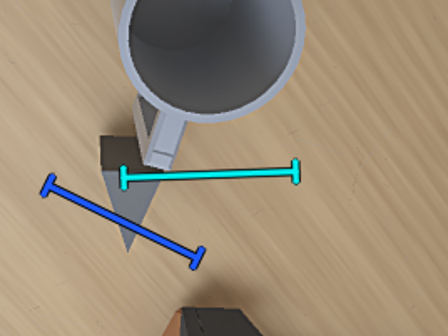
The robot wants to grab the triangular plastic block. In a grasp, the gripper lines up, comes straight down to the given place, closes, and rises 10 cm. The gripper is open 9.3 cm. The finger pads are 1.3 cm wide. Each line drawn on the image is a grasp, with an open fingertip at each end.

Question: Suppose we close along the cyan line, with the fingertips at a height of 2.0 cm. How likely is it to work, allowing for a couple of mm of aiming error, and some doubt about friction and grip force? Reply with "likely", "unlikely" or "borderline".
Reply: unlikely
